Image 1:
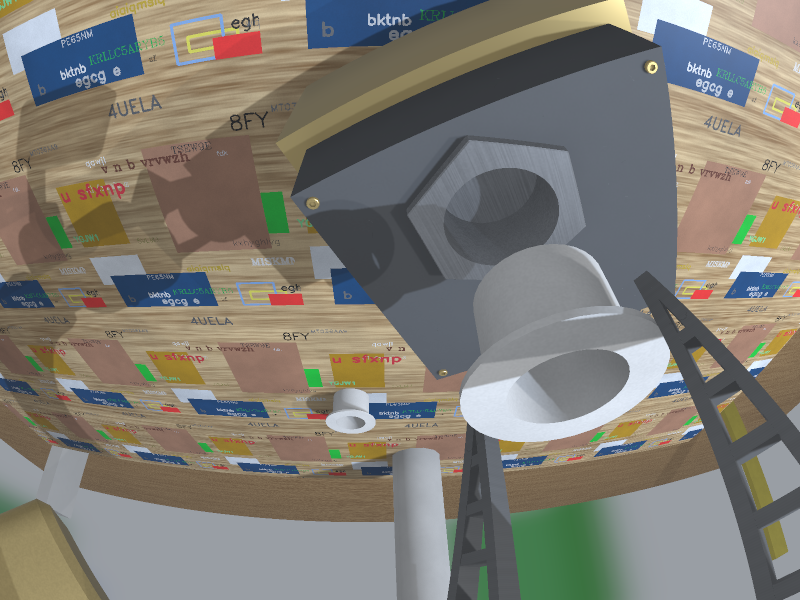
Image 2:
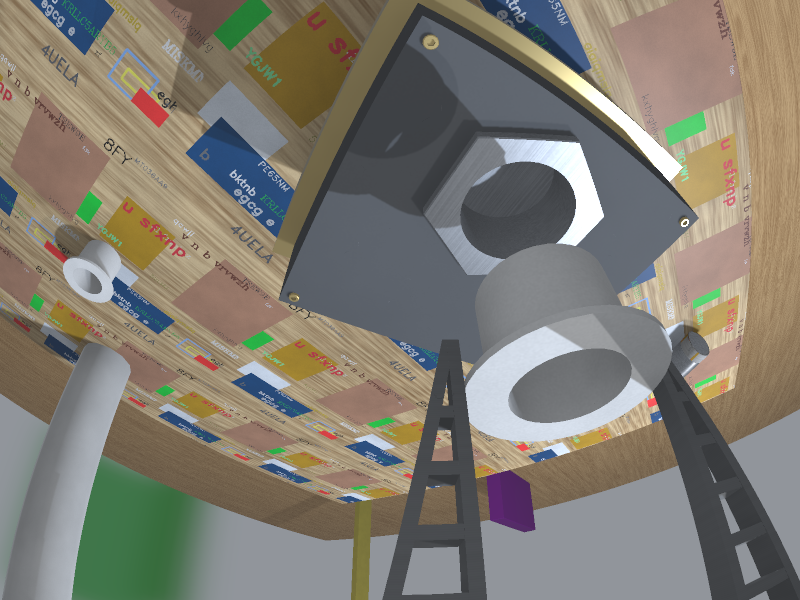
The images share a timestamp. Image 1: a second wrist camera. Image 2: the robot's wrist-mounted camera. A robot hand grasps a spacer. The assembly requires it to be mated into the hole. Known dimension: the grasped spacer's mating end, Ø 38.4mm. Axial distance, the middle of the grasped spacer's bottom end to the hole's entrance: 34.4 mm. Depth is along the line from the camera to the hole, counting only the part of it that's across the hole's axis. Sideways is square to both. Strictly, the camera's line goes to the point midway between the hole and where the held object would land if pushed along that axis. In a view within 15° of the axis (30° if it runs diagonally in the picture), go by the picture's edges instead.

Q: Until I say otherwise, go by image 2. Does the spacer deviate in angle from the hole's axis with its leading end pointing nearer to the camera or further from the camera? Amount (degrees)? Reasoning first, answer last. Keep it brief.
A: If it were straight, the spacer would be seen about 49° from end-on
It's seen about 47° from end-on
Its rear end leans 49 - 47 = 2° nearer to the camera, so its leading end points further from the camera
So: further, 2 degrees
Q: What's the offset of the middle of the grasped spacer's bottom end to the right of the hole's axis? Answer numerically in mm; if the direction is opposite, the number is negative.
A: -1.7
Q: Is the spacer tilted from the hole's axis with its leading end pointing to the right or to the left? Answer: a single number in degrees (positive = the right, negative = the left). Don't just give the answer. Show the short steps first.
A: Leading end at (541, 298)
30 mm back along its center line: (570, 388)
If it were straight, that would be at (567, 391)
The difference has a component of 3.8 px to the right
At about 4.19 px/mm, that's 3.8 / 4.19 = 0.9 mm
Its rear end leans asin(0.9 / 30) = 2° that way, so its leading end points to the left
So: -2
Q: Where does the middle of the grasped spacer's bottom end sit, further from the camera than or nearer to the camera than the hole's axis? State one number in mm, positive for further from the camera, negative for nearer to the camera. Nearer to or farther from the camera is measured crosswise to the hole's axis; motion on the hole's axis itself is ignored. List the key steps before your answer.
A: Image 2: leading end at (541, 298), hole at (519, 214)
Image 1: leading end at (540, 299), hole at (502, 220)
Let g be the gap along the axis, d the offset away from image 2's camera, and s the offset to the right in image 2
s ≈ -1.7 mm
In image 2 it looks 24.2 mm out along the axis: 0.61 g + 0.79 d + 0.01 s = 24.2
In image 1 it looks 2.3 mm across the axis (right is positive): 0.82 d + 0.58 s = 2.3
Solving: g = 34.5 mm, d = 4.0 mm
So: 4.0
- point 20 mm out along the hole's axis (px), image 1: (517, 259)
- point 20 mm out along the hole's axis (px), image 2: (533, 253)
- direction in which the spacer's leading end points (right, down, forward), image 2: [-0.01, -0.69, 0.72]
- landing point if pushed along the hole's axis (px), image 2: (517, 225)
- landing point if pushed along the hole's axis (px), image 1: (512, 226)
